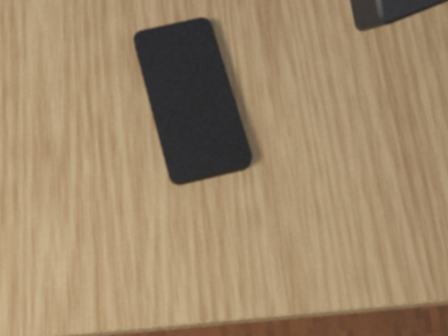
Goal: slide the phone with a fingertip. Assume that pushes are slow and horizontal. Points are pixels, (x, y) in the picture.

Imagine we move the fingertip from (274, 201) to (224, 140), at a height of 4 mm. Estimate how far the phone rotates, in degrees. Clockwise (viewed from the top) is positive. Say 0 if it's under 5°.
0
